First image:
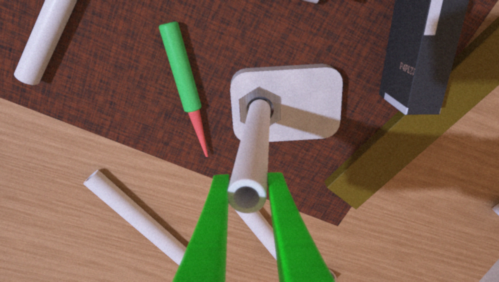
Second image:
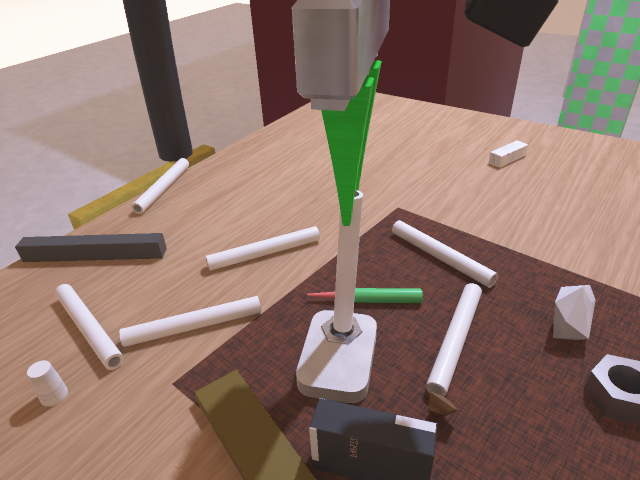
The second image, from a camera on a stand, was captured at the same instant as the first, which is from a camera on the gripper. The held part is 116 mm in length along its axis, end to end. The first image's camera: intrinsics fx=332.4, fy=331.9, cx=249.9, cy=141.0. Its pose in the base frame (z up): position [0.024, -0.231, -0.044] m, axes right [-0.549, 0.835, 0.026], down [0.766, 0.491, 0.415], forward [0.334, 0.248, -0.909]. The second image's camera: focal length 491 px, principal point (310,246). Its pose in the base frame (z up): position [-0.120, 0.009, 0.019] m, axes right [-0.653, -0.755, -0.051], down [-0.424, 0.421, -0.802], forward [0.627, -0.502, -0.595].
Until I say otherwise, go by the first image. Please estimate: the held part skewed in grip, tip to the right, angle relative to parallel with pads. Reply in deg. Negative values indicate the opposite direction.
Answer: 5
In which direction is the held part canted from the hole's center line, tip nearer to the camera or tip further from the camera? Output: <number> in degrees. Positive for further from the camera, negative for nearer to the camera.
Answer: 3
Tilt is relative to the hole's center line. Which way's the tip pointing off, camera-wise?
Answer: Away from the camera.
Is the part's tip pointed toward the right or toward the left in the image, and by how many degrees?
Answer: Toward the right, 5°
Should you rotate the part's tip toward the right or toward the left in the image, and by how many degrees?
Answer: Toward the left, 5°
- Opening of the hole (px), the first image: (260,110)
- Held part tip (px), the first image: (259,110)
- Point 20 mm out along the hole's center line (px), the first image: (261,120)
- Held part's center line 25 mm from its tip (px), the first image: (258,121)
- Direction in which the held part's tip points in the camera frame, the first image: [0.07, -0.37, 0.93]
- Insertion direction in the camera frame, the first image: [-0.03, -0.42, 0.91]
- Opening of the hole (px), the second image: (341,328)
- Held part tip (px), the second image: (342,326)
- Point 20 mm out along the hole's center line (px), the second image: (341,310)
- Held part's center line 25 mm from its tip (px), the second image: (344,301)
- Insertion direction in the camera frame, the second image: [0.05, 0.80, 0.60]
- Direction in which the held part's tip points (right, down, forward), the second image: [-0.02, 0.85, 0.53]
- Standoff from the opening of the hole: 2.4 mm
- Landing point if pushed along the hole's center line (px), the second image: (342,328)
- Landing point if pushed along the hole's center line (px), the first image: (259,108)
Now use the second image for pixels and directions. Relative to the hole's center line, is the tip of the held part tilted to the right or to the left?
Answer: Left
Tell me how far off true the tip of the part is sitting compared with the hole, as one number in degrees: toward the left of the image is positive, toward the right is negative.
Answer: 4°
